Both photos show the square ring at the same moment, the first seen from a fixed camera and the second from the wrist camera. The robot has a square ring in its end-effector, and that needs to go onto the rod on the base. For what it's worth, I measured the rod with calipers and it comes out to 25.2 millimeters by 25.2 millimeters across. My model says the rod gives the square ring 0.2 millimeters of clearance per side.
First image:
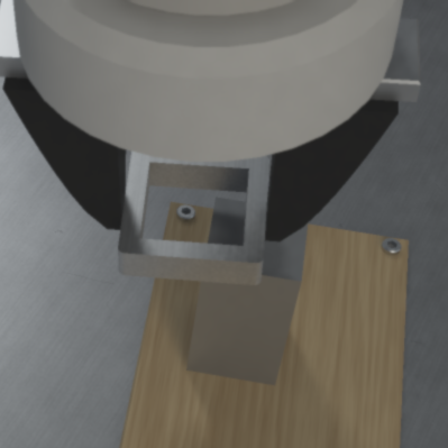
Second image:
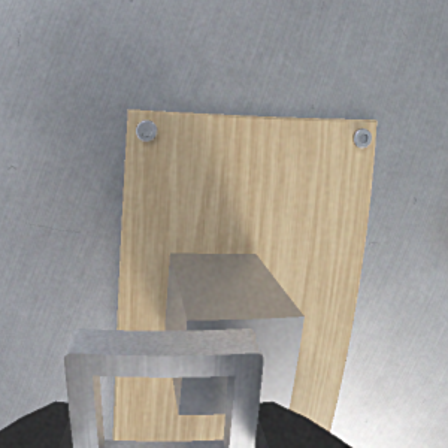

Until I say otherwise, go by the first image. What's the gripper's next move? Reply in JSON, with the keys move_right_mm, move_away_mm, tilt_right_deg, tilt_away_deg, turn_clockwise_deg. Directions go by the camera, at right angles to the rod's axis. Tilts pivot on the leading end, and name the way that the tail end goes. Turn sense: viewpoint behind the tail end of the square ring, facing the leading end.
{"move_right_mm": 16.6, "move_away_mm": 4.5, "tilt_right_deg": 4, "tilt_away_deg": 4, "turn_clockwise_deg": 4}
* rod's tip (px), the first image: (257, 238)
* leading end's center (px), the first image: (194, 226)
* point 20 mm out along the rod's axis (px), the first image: (268, 183)
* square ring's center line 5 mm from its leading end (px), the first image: (194, 213)
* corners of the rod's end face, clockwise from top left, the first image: (215, 196), (309, 212), (301, 281), (203, 265)
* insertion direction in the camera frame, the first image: [-0.04, 0.63, 0.77]
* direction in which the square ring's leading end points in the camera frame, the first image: [0.04, 0.58, 0.81]
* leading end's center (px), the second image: (163, 399)
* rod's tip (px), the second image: (241, 369)
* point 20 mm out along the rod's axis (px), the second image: (262, 421)
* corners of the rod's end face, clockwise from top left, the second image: (187, 319), (304, 316), (288, 409), (178, 415)
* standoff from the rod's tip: 5.1 mm
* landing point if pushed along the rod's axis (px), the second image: (162, 386)
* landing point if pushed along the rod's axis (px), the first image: (192, 239)
